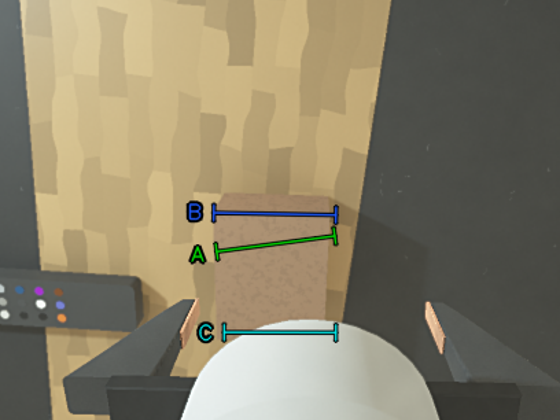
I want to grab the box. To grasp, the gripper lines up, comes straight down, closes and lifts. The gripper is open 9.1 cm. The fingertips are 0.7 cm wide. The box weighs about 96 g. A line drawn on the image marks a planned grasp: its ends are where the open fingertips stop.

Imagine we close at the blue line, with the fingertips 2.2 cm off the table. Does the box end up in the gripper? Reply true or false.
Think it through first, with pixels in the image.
Open fingertips: (213, 212) and (335, 215)
Way in: clear.
The fingers overlap it by 2.5 cm from their tips.
Width at the pads: 8.0 cm
Once gripped, the pads press on it head-on.
Weight: about 96 g
Center of mass: (273, 266), 4.3 cm horizontally from the middle of where it's gripped
The pads can hold that.
Answer: true
